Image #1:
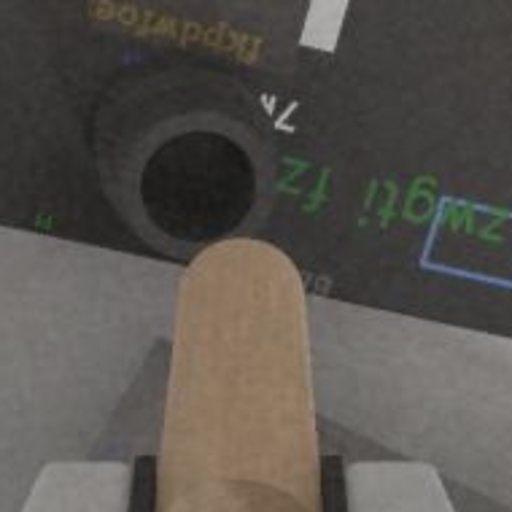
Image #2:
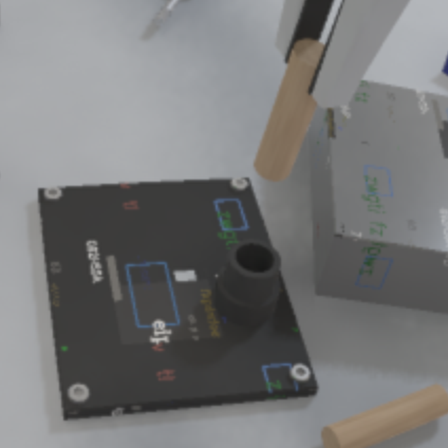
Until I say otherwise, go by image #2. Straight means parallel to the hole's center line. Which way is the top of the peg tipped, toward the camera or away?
toward
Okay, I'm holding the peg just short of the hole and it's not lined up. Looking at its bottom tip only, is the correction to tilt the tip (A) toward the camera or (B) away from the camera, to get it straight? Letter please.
A
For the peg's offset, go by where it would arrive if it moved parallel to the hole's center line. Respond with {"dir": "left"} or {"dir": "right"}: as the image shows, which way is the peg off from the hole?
{"dir": "left"}
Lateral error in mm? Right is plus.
-1 mm
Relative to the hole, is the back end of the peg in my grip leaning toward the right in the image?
Yes
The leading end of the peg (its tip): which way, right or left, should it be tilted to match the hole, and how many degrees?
Right, 5°
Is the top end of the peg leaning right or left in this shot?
Right.
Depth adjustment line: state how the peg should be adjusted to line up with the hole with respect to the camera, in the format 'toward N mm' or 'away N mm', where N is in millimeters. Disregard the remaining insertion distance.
away 1 mm
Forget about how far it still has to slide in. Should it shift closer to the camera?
No
